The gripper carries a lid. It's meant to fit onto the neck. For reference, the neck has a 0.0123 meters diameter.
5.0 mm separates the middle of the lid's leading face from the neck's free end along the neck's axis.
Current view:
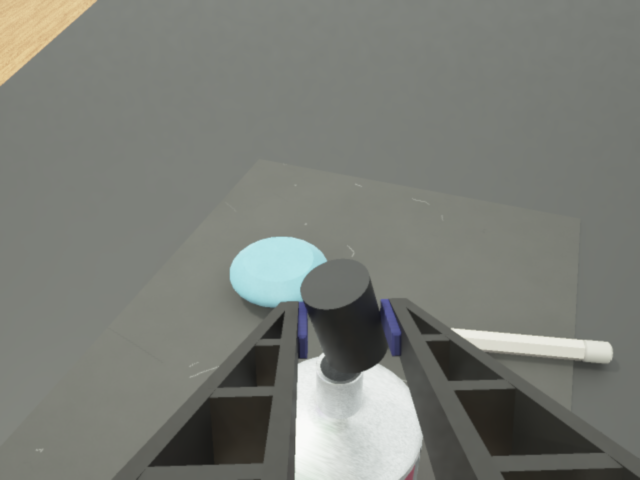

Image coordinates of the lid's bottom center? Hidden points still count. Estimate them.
(356, 347)
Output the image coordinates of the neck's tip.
(339, 365)
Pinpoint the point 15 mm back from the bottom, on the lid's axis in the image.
(342, 306)
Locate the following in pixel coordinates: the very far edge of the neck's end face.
(340, 347)
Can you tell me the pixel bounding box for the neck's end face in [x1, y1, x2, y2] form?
[315, 347, 363, 385]
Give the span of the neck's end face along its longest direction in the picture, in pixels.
48
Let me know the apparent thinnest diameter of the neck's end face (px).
38
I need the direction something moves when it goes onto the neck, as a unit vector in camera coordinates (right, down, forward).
[0.01, 0.79, 0.61]
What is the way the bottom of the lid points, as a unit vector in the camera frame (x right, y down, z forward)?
[0.25, 0.75, 0.60]
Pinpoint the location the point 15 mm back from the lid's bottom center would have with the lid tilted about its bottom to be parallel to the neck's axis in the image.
(357, 304)
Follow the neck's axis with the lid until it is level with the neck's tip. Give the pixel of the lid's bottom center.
(355, 360)
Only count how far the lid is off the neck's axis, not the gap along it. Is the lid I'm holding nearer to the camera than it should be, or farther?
It's farther than it should be.
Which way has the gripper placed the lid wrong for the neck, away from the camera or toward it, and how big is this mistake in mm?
Away from the camera, 2 mm.
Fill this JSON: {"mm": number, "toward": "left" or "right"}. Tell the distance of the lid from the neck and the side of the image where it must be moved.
{"mm": 4, "toward": "left"}
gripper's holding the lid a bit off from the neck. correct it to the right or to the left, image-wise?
to the left
